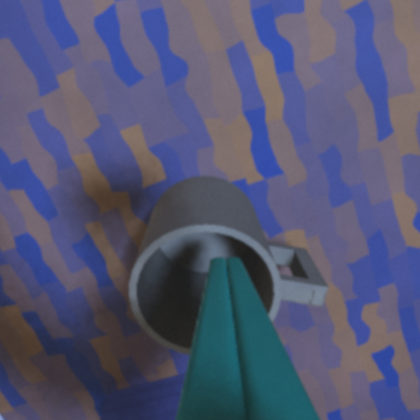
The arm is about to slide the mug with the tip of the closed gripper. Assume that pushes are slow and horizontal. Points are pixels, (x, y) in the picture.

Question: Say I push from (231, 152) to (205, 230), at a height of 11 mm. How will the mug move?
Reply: It slides, and turns counterclockwise by about 25° (seen from above).
